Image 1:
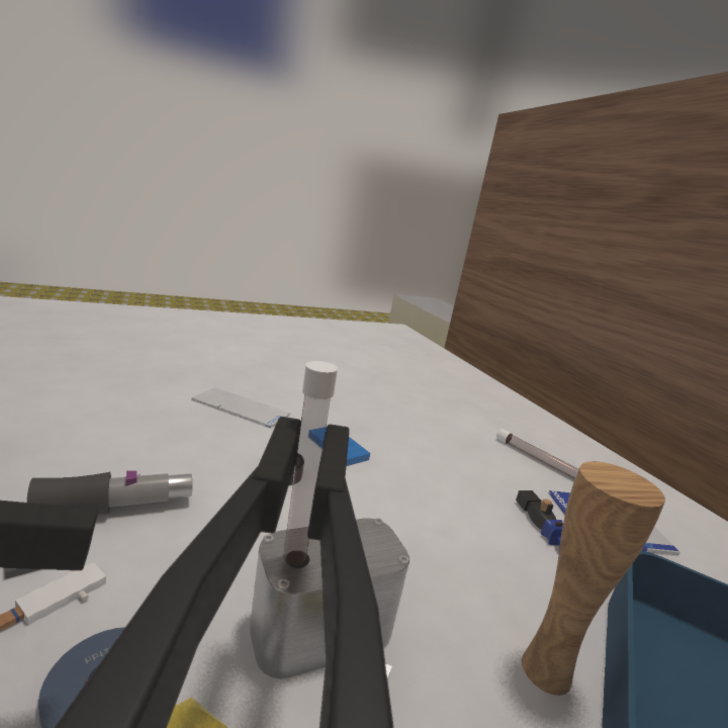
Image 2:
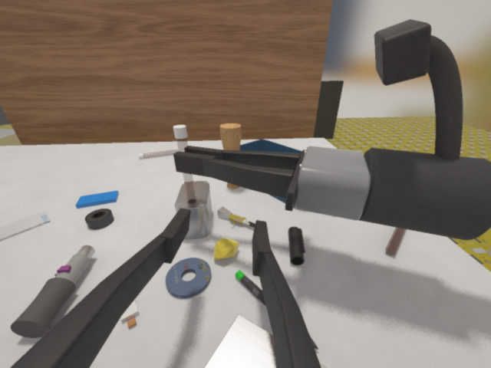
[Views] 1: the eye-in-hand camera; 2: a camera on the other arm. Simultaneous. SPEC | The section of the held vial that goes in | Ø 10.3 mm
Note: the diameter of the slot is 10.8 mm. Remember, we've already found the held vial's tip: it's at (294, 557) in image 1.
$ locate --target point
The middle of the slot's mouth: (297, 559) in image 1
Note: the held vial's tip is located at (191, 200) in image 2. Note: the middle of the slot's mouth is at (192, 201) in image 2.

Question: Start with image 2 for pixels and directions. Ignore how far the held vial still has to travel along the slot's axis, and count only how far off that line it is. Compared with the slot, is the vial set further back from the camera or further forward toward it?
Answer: Further forward
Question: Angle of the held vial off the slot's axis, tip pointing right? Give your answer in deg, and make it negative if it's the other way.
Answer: 0
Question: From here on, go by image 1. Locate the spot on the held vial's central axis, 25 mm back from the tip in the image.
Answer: (301, 510)
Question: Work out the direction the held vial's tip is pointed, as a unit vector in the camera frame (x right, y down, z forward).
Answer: [-0.16, 0.94, 0.30]
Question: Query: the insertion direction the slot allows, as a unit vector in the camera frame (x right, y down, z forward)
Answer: [-0.17, 0.94, 0.31]
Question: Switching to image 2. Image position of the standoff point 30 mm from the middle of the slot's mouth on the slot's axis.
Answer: (188, 179)
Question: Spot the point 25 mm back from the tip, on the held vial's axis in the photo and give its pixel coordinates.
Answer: (188, 183)
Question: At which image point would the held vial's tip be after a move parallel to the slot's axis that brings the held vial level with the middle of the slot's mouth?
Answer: (192, 201)
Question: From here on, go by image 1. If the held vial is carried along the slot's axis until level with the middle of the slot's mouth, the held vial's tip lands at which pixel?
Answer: (294, 560)
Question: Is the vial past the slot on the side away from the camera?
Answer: No
